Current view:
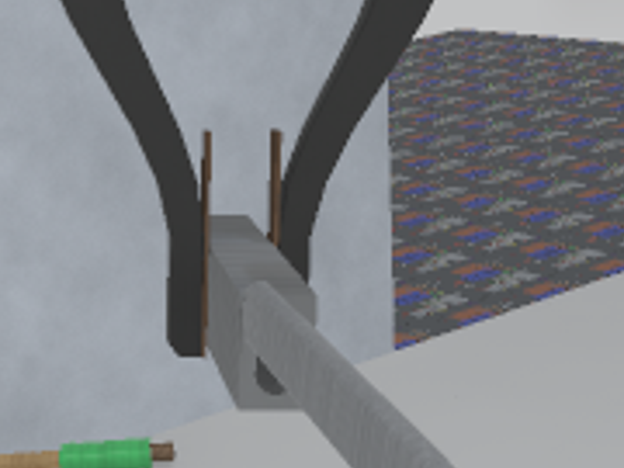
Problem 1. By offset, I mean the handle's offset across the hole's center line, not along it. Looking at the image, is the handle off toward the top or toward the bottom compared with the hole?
It's off toward the top of the image.
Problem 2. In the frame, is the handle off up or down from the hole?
up
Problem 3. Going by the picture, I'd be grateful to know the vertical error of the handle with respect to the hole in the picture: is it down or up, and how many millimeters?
Up, 6.4 mm
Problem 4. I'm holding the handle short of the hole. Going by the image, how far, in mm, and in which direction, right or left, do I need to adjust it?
3.8 mm, right
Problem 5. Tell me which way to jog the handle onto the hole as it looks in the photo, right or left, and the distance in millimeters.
Right, 3.8 millimeters
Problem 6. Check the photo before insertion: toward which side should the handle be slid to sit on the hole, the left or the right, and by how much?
The right, 3.8 mm
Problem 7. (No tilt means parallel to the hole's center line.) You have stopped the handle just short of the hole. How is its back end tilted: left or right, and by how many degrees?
Right, 5.2°
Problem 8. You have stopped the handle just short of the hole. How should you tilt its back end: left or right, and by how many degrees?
Left, 5.2°
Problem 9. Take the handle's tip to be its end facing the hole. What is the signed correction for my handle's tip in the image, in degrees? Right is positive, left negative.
5.2°
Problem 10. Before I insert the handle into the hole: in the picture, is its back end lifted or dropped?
Dropped
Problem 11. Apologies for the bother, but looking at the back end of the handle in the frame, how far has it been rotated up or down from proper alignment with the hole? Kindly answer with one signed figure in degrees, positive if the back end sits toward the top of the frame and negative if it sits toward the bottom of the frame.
-1.8°
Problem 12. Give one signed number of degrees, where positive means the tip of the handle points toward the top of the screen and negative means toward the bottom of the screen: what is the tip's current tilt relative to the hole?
1.8
